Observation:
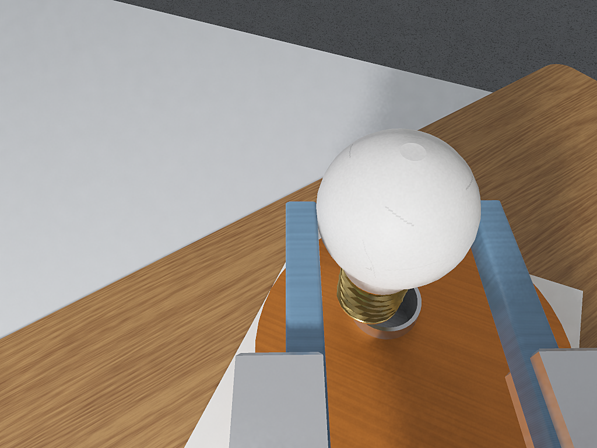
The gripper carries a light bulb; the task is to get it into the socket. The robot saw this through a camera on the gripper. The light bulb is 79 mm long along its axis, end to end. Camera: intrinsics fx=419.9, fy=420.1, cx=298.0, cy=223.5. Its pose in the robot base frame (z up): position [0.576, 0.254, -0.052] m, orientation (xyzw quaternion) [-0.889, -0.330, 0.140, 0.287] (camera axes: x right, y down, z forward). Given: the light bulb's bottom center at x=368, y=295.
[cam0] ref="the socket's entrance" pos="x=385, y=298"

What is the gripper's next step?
Swing the light bulb's top 4 deg left, pivoting on its bottom. Shift the light bulb 7.2 mm right and 8.1 mm away from the camera. Then guide it straight in.

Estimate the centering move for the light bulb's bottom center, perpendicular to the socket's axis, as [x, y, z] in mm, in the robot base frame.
[3.0, 10.4, 0.0]

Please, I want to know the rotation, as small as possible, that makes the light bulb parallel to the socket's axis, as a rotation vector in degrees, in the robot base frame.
[3, -3, 0]

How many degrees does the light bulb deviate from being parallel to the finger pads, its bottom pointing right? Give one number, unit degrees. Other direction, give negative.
0

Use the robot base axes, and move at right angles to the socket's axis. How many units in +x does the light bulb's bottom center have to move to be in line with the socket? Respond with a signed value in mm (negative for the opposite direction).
+3.0

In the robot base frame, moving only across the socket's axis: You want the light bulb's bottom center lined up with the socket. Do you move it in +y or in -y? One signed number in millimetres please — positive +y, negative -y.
+10.4
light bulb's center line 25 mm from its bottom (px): x=378, y=263
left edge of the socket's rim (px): x=354, y=291
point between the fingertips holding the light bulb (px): x=391, y=210
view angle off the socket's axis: 28 deg
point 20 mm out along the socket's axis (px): x=390, y=274
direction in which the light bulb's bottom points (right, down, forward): [-0.01, 0.60, 0.80]
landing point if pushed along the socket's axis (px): x=365, y=310
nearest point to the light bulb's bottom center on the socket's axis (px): x=389, y=282
